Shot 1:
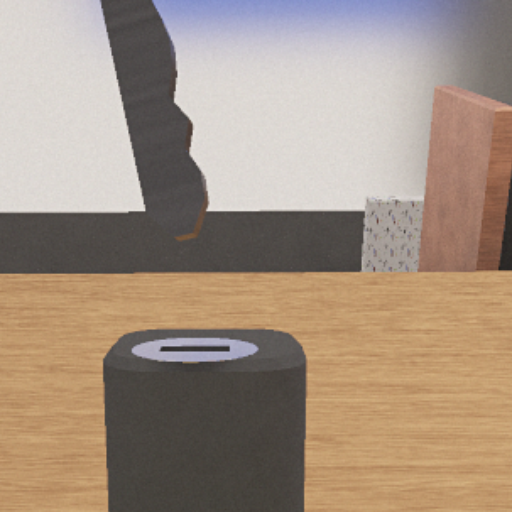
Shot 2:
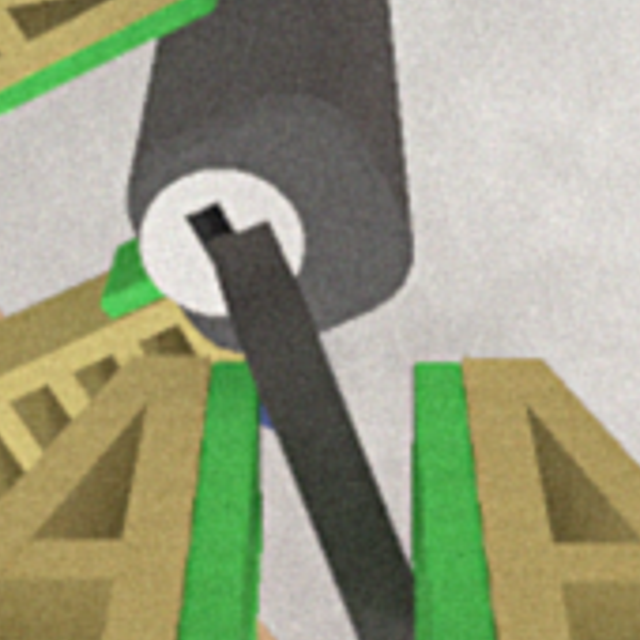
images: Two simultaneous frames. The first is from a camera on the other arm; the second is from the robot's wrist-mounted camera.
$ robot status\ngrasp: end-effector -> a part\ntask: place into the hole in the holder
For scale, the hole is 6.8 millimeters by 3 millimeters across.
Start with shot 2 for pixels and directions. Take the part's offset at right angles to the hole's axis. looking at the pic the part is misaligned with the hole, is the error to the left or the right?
to the right
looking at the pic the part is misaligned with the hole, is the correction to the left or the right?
to the left
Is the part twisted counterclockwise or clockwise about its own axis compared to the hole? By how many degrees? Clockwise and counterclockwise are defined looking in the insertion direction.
clockwise, 7°
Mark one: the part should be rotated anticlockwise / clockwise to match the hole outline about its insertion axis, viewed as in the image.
anticlockwise
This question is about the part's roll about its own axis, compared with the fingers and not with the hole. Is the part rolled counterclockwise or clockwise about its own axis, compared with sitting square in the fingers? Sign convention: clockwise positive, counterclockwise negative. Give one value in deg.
-21
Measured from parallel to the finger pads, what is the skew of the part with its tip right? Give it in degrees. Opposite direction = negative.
-7
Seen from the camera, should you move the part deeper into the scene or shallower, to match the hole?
Deeper
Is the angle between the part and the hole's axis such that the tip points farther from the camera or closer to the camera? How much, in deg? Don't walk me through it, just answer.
farther, 17°
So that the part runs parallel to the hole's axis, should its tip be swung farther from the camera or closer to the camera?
closer
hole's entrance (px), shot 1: (194, 349)
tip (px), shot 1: (186, 237)
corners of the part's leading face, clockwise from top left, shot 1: (174, 237), (192, 232), (197, 236), (179, 241)
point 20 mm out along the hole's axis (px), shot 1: (192, 136)
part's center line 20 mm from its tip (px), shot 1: (143, 39)
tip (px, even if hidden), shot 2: (259, 280)
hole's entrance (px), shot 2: (221, 243)
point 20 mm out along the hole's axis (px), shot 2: (208, 384)
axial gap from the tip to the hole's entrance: 1.1 cm
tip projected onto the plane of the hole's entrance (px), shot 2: (263, 212)
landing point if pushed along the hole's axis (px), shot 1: (187, 341)
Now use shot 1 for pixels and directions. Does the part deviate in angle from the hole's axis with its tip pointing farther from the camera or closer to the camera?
closer
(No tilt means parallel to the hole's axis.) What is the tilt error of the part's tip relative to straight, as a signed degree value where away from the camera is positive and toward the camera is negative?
-14°
